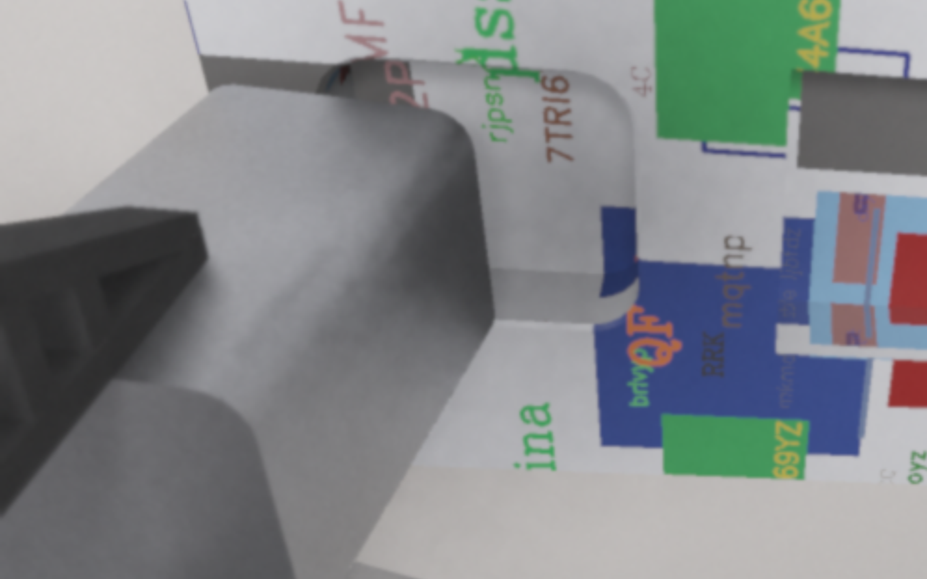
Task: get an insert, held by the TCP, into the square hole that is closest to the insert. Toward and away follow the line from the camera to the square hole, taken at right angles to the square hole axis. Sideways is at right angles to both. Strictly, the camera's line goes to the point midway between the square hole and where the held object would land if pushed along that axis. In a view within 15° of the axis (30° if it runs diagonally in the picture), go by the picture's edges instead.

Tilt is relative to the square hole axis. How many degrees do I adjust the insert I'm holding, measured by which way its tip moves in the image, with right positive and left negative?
-8°
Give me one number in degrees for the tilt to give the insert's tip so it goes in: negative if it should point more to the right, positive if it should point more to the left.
+8°
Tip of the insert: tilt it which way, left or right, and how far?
8° to the left
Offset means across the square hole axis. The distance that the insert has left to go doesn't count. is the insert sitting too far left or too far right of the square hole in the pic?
too far left
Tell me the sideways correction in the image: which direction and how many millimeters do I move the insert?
Right, 14 mm
